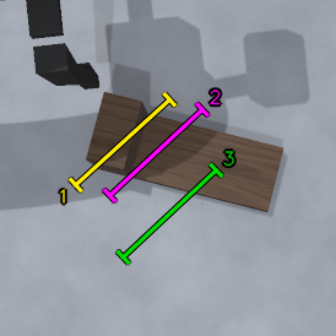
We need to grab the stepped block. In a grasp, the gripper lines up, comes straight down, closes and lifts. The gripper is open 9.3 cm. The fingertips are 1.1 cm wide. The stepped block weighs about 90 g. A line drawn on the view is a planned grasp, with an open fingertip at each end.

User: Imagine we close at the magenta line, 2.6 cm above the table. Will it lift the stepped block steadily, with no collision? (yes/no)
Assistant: no
